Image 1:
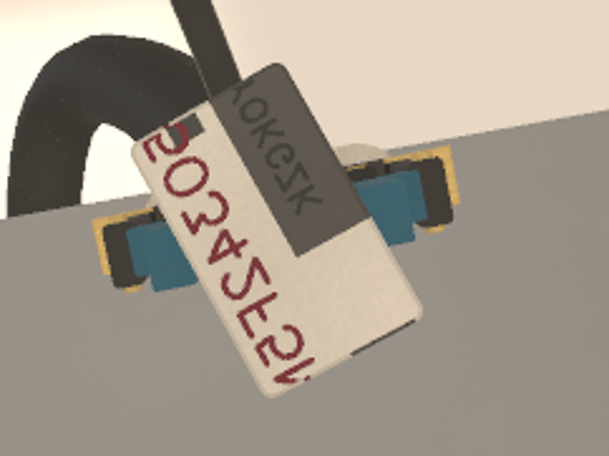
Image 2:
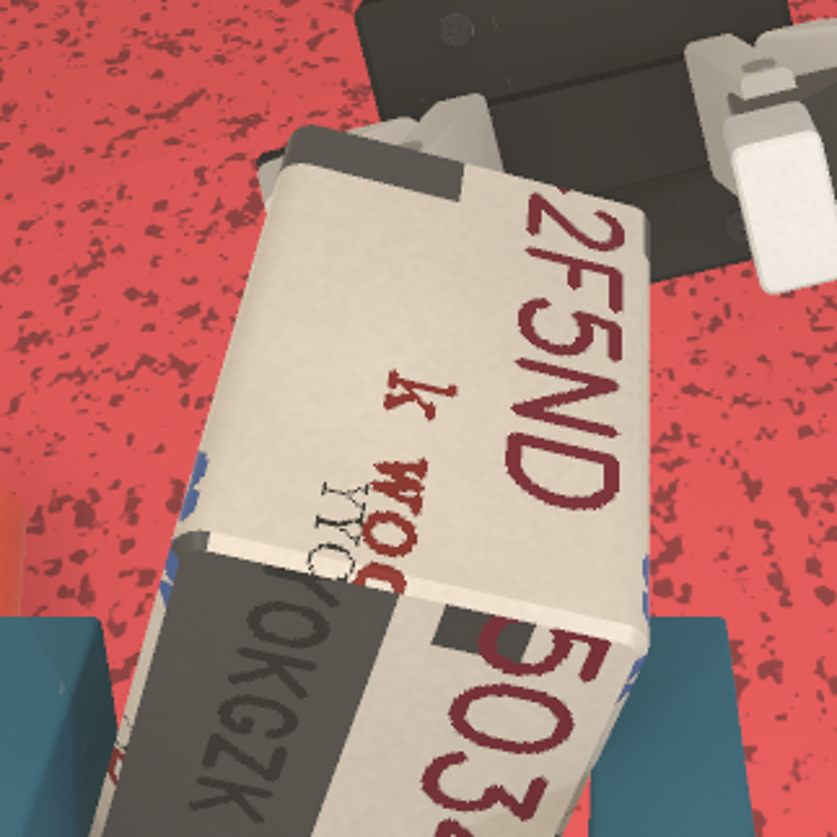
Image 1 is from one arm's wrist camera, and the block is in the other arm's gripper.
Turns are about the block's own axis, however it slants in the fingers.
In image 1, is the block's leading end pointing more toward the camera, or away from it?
toward
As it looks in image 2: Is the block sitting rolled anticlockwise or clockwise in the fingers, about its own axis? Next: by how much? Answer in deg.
clockwise, 18 degrees
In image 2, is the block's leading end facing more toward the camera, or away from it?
away
